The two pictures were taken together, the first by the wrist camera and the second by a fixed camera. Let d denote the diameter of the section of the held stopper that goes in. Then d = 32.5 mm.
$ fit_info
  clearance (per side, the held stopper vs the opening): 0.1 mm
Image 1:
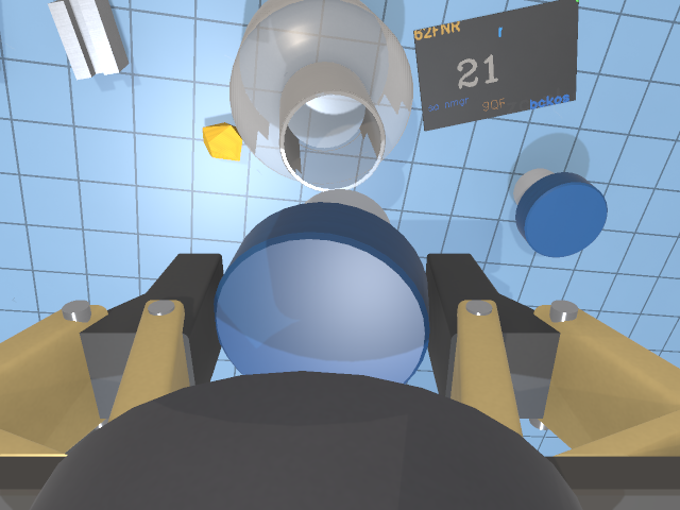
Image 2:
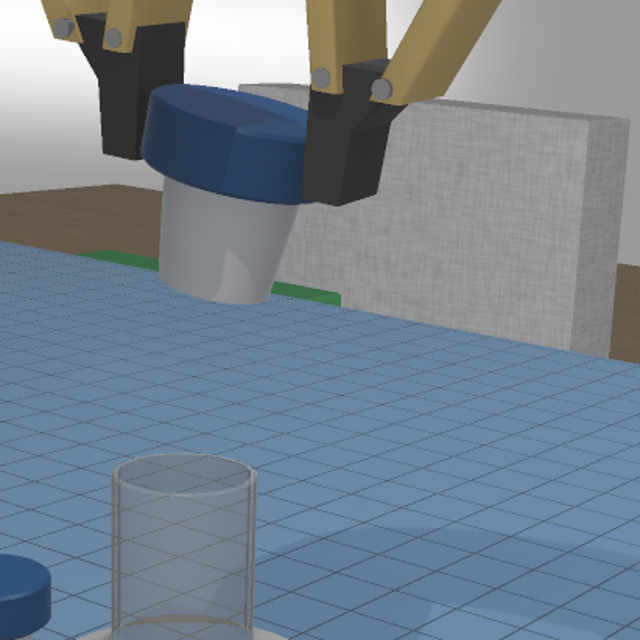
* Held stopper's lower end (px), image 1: x=342, y=235
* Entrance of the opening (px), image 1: x=332, y=143
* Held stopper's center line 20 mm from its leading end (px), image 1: x=333, y=273
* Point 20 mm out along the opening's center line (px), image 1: x=337, y=165
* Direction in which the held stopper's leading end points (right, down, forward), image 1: [0.12, -0.49, 0.86]
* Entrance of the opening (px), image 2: x=184, y=472
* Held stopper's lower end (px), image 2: x=214, y=284
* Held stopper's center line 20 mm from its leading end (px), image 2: x=229, y=206
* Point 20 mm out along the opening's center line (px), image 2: x=185, y=395
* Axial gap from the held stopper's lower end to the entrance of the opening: 46 mm
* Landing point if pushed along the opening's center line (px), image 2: x=210, y=464
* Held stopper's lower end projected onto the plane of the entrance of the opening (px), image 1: x=330, y=172

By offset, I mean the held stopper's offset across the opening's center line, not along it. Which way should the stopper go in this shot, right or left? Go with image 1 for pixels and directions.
It should go right.

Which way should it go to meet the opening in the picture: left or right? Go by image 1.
Right

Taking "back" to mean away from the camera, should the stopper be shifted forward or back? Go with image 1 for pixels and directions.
forward

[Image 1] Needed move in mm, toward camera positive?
10 mm

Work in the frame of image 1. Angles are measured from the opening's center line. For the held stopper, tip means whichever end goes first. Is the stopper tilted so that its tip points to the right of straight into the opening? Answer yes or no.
yes

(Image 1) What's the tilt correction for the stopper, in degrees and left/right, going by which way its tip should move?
11° left

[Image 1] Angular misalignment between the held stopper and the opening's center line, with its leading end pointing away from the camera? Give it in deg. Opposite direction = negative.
3

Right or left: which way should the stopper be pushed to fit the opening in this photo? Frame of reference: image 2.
It should be pushed to the left.

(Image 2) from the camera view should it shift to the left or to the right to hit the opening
to the left
